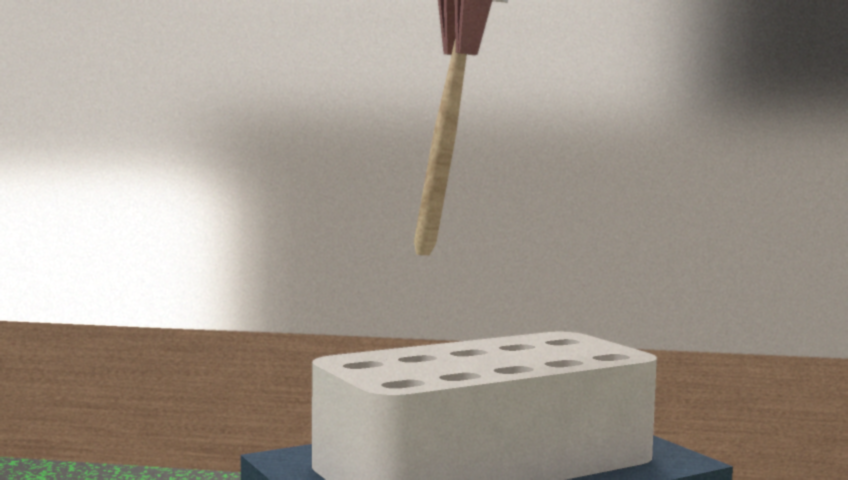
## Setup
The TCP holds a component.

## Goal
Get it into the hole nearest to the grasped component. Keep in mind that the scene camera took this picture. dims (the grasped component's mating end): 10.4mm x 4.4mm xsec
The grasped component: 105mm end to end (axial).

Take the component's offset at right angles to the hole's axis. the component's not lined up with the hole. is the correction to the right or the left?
to the left

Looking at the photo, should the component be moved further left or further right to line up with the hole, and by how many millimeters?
Further left, 5.6 mm

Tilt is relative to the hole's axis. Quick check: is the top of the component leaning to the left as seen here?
No.
